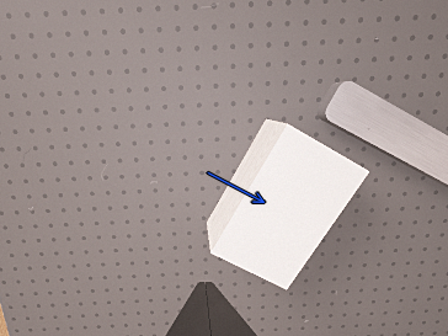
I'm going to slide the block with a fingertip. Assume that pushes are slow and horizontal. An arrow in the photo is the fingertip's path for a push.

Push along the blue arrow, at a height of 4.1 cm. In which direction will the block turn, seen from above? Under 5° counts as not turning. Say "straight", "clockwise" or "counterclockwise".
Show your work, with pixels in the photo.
The push goes from (208, 172) to (263, 202).
In the photo, it goes mostly right.
The center of mass is at (276, 200). Projected to the push's height, it's at (283, 210).
The push's line passes through the center of mass.
Pushing right, through the center of mass, slides it with almost no turn.
Answer: straight
